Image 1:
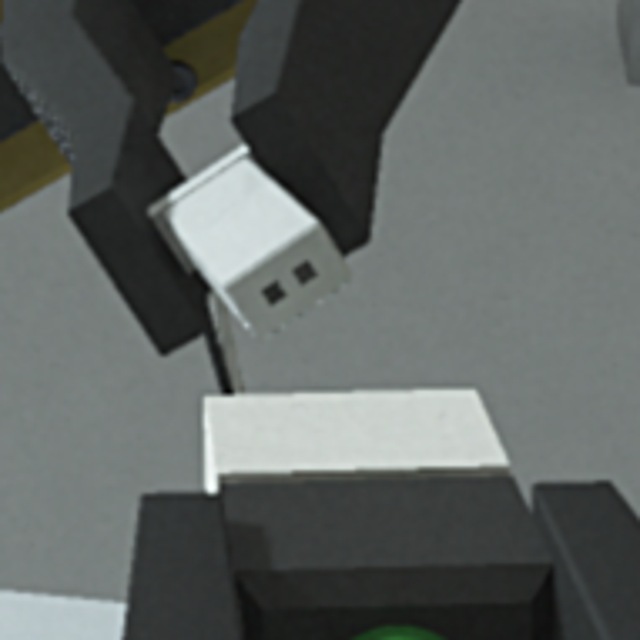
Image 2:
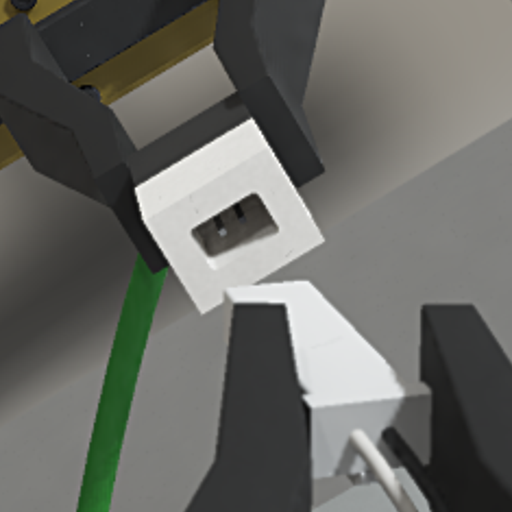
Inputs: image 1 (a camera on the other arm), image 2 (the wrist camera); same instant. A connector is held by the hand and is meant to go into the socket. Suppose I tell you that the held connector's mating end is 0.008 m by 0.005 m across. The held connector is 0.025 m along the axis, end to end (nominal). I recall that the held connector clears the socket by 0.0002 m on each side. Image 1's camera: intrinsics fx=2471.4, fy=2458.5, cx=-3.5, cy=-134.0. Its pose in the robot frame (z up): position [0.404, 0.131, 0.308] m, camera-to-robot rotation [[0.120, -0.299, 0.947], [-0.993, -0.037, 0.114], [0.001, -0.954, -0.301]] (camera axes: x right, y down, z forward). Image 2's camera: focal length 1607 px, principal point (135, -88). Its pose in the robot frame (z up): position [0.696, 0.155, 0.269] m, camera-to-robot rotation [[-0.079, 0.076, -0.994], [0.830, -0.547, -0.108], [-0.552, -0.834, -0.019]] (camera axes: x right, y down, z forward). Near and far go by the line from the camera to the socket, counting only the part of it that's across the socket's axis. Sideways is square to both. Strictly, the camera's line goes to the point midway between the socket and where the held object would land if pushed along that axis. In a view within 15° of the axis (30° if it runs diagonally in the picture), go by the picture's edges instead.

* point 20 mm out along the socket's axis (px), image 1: (306, 370)
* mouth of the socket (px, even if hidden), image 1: (341, 494)
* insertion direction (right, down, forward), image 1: [-0.03, 0.15, -0.99]
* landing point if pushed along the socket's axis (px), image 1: (334, 441)

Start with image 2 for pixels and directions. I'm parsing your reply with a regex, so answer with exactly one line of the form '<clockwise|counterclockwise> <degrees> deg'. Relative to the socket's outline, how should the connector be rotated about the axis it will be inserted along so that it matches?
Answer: counterclockwise 30.5 deg
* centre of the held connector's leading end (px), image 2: (265, 310)

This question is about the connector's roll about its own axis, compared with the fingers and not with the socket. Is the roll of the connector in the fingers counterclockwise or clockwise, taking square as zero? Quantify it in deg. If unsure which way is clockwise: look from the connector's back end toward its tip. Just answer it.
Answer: counterclockwise, 0.2°
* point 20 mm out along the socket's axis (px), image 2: (265, 305)

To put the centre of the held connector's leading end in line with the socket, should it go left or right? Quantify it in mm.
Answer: 0 mm

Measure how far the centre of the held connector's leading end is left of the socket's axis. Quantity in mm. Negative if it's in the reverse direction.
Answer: 0
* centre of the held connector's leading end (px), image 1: (289, 283)
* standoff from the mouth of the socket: 28 mm
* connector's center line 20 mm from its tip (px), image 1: (228, 218)

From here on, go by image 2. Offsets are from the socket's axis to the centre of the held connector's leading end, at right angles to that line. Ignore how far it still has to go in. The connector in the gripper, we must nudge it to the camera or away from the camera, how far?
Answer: Away from the camera, 3 mm.

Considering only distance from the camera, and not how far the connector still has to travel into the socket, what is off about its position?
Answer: It is too close to the camera
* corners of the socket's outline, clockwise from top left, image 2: (188, 230), (256, 190), (281, 231), (213, 272)

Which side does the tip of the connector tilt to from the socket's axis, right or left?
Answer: left

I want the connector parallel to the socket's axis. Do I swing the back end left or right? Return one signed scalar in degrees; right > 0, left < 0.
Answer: -8.7
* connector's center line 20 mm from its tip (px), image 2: (348, 407)
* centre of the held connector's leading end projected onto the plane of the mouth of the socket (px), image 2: (222, 205)
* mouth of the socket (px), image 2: (234, 231)
